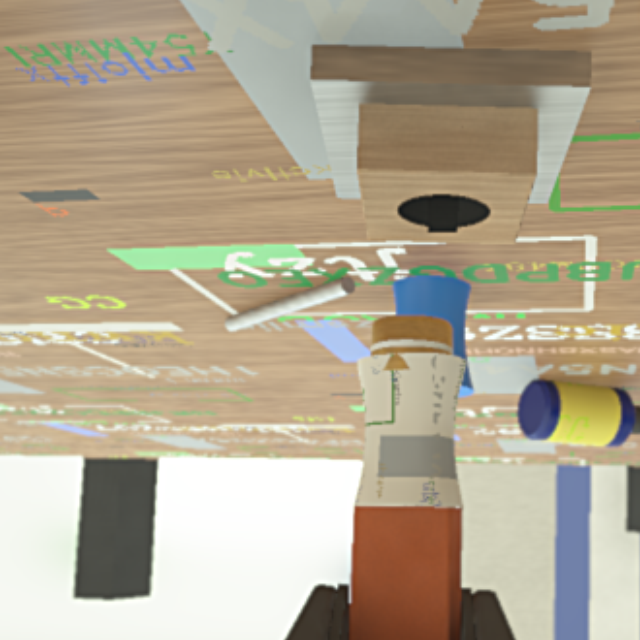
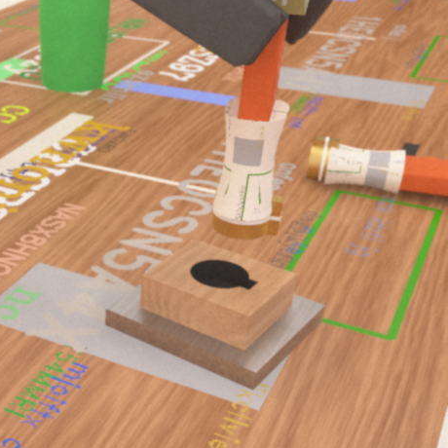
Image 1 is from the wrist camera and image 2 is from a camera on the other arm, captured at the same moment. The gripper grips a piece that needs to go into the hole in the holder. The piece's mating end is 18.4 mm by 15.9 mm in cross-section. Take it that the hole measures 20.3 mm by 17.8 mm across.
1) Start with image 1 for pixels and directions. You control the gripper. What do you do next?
Roll the piece 21° clockwise, as seen from its tail end. Shift the piece 5.4 mm to the right and 6.8 mm nearer to the camera. Then guide it straight in.
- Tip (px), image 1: (412, 324)
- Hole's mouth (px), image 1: (443, 212)
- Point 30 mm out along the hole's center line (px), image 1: (439, 367)
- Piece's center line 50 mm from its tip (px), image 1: (405, 583)
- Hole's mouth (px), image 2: (219, 273)
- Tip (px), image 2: (239, 227)
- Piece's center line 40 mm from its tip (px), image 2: (259, 92)
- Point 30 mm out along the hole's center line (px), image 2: (231, 184)
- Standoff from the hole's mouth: 20.3 mm
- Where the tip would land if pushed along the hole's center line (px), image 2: (231, 288)
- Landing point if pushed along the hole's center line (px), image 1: (415, 223)
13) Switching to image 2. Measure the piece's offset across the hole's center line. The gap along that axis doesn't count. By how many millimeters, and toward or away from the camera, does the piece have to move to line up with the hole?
7.7 mm away from the camera.
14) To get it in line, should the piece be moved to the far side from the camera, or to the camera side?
To the far side from the camera, 7.7 mm.
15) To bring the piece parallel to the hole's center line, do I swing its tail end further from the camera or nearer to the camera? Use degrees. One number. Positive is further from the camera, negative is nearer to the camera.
0
